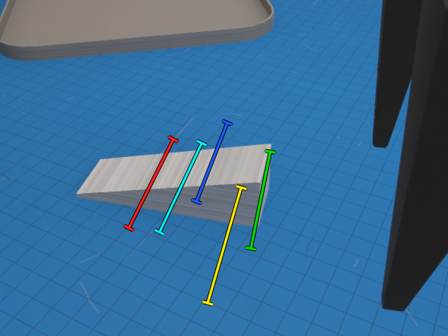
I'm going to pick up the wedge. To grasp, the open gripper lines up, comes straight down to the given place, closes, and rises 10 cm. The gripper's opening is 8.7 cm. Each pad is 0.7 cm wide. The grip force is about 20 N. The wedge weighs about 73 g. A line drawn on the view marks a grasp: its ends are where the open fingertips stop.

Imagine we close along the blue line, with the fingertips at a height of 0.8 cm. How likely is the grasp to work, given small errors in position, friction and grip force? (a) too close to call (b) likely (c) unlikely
c
